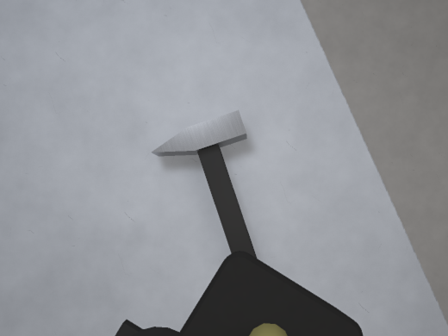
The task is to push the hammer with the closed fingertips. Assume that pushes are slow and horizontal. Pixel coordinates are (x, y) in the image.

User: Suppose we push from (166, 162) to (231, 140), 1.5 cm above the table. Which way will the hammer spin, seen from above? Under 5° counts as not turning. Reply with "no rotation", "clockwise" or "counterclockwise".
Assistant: counterclockwise
